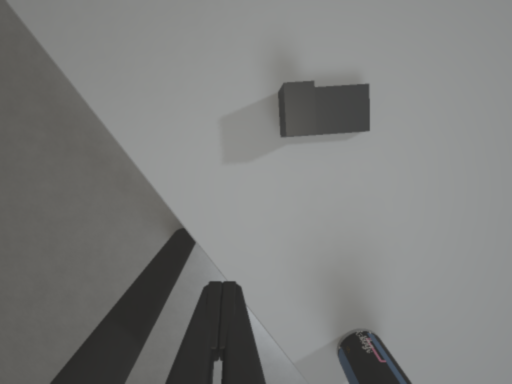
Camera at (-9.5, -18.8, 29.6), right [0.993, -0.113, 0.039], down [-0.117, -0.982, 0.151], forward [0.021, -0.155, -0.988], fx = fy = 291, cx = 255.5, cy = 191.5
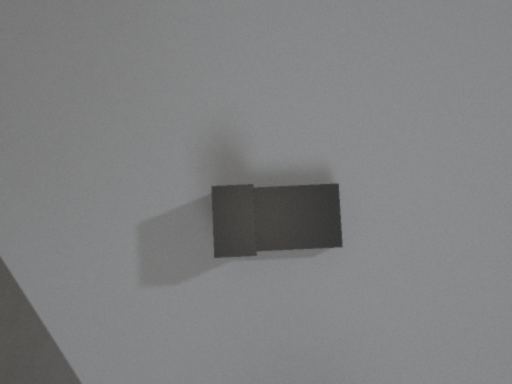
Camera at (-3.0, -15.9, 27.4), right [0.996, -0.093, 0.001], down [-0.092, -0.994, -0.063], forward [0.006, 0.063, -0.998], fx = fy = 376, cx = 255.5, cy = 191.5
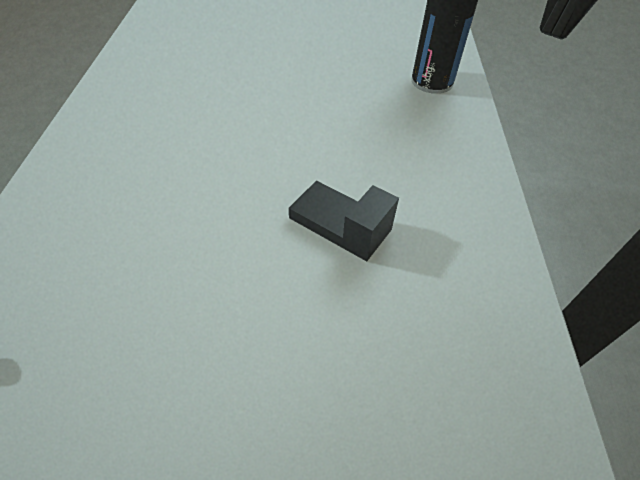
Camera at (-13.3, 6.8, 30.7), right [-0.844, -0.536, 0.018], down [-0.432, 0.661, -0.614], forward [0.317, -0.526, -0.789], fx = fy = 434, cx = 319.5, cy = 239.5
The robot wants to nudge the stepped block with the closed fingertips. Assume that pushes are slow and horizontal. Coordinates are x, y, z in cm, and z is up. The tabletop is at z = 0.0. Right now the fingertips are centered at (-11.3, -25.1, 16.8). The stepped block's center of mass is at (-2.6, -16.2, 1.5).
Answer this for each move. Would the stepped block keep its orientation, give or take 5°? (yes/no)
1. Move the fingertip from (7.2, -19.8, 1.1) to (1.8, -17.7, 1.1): yes
